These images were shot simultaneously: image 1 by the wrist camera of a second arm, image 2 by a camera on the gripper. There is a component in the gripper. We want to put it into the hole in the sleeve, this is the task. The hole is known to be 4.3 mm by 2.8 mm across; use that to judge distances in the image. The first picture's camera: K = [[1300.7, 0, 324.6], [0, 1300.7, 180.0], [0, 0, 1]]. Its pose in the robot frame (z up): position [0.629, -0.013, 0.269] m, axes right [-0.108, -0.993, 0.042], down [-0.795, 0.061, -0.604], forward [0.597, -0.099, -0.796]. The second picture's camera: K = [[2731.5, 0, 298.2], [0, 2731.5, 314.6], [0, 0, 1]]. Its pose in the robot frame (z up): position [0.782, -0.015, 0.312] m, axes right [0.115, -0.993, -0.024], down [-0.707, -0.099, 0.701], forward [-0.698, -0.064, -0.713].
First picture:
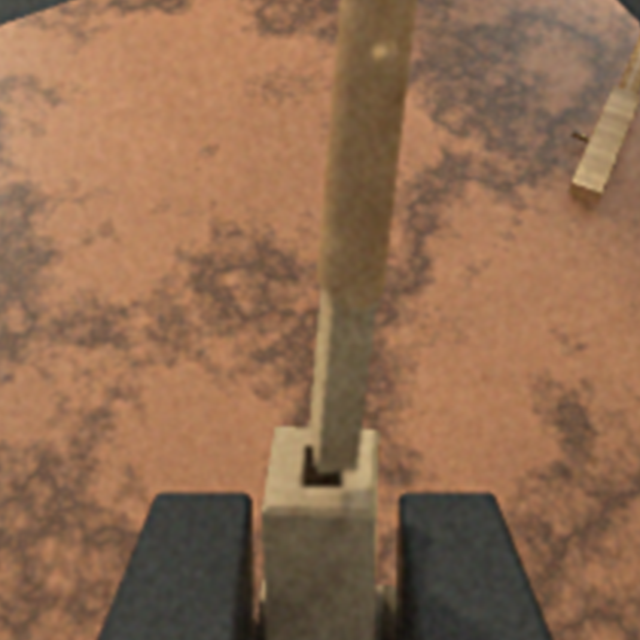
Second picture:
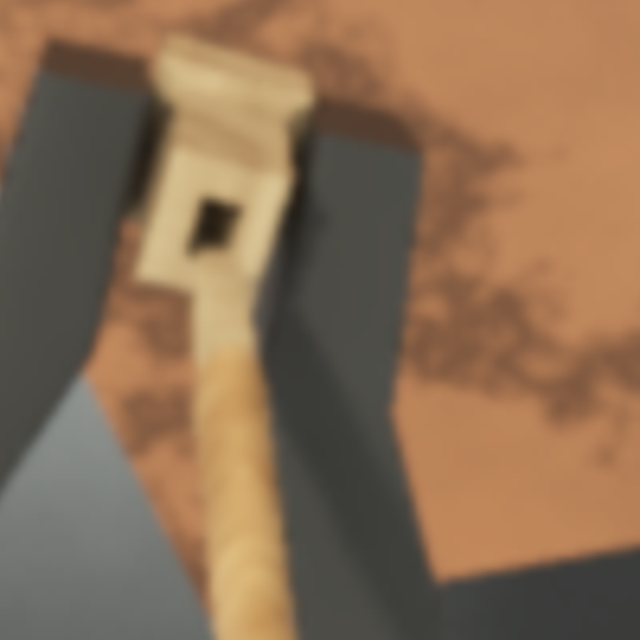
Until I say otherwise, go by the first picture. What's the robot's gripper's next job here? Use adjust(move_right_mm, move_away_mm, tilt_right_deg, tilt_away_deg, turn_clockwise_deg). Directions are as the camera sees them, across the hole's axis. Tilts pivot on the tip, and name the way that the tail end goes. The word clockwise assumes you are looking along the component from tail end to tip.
adjust(-0.7, 2.2, -4, 7, 11)
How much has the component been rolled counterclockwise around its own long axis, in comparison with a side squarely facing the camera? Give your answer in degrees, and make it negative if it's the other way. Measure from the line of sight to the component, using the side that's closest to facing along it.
12
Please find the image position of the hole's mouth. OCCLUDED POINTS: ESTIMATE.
[322, 466]
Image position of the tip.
[332, 449]
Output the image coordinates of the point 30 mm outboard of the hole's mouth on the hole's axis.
[318, 51]
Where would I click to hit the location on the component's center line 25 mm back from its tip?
[366, 121]
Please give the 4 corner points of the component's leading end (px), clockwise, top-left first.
[309, 427], [348, 425], [357, 471], [316, 473]
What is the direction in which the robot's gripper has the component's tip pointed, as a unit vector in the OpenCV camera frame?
[-0.07, 0.82, 0.56]
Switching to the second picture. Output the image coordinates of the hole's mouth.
[213, 231]
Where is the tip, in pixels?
[216, 282]
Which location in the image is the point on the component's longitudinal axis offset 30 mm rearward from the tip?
[244, 538]
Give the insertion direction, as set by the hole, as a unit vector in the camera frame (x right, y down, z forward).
[-0.03, -0.33, 0.94]
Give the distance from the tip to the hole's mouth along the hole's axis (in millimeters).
3.2 mm
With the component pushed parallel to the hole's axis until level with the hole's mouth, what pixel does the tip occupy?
[216, 265]
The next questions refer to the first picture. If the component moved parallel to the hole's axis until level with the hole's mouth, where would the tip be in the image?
[333, 487]
